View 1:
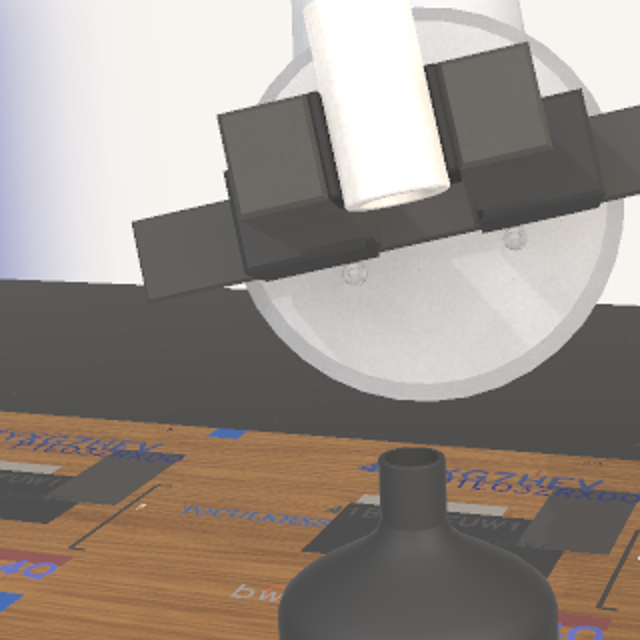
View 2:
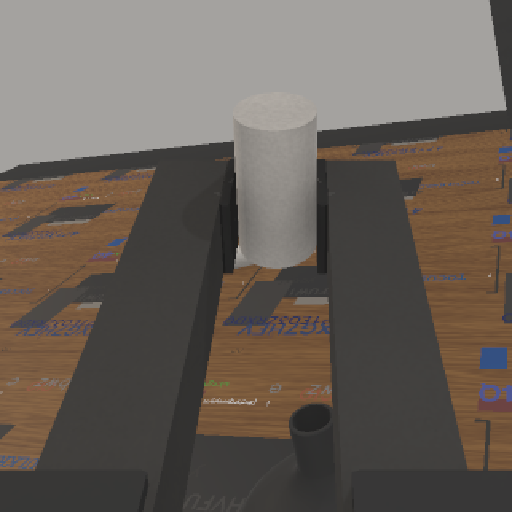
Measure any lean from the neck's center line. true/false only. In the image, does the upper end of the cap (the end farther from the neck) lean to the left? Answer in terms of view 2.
false
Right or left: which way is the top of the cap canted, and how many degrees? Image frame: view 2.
Right, 8 degrees
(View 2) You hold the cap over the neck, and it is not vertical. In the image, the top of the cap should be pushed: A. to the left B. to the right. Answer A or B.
A
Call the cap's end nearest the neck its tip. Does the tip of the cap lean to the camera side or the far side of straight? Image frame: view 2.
It leans to the far side, by 17°.
